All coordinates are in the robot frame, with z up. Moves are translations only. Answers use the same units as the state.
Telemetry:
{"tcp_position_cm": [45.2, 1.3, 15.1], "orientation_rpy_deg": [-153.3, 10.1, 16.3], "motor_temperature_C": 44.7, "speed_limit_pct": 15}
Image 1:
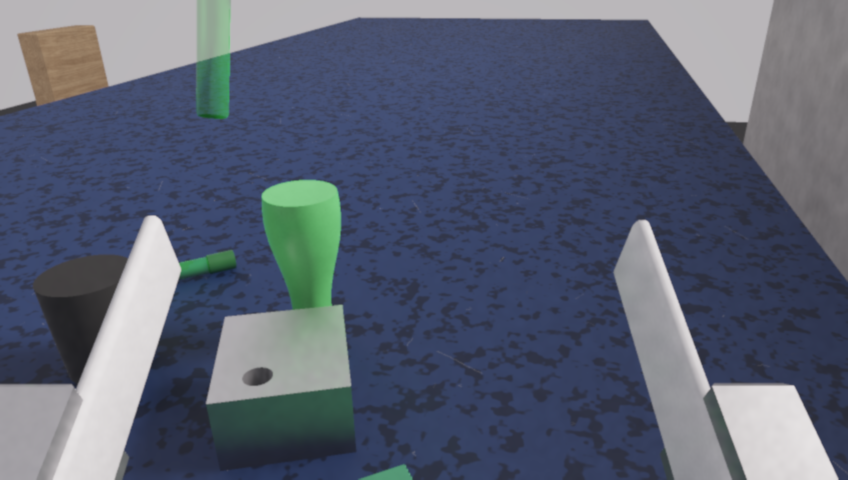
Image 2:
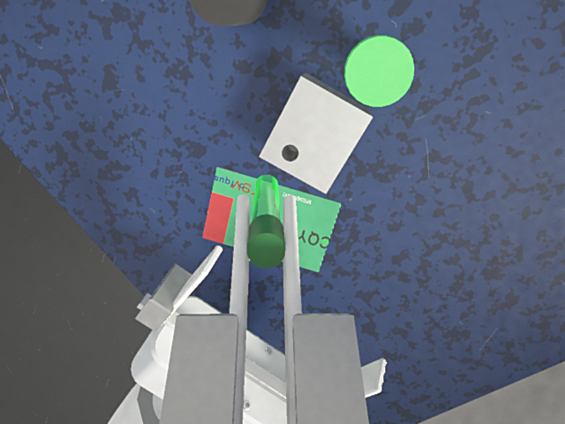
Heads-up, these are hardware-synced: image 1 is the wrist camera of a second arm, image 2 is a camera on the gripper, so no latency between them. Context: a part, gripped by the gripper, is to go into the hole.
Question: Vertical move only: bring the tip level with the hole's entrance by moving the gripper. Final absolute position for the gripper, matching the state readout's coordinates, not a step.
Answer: [45.2, 1.3, 6.6]
